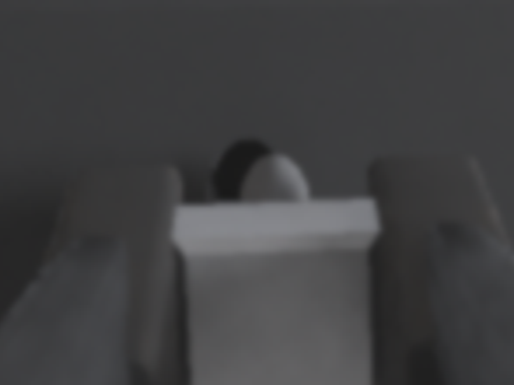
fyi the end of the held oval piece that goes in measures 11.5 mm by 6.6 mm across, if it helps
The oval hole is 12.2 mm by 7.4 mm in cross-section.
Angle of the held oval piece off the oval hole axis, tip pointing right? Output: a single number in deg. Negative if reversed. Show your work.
Tip at (275, 213)
20 mm back along its center line: (278, 291)
If it were straight, that would be at (278, 291)
The difference has a component of 0.0 px left
At about 12.0 px/mm, that's 0.0 / 12.0 = 0.0 mm
Its back end leans asin(0.0 / 20) = 0° that way
So: 0
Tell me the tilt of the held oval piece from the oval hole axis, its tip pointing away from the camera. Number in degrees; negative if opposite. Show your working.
Tip at (275, 213)
20 mm back along its center line: (278, 291)
If it were straight, that would be at (278, 291)
The difference has a component of 0.0 px farther from the camera
At about 11.32 px/mm, that's 0.0 / 11.32 = 0.0 mm
Its back end leans asin(0.0 / 20) = 0° that way
So: 0
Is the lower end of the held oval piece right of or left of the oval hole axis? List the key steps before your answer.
Tip at (275, 213), oval hole at (247, 200)
Gap along the axis ≈ 4.7 mm
Pushed straight in, it lands at (274, 197)
Its miss has a component of 26.8 px right
Scale that way ≈ 10.33 px/mm
Offset = 26.8 / 10.33 = 2.6 mm
So: right
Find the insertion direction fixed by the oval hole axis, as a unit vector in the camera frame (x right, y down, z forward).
[-0.01, -0.22, 0.98]
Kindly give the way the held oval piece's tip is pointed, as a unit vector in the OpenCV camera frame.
[-0.01, -0.22, 0.98]
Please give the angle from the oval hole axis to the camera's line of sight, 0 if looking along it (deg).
18
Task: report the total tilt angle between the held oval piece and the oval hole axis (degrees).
0
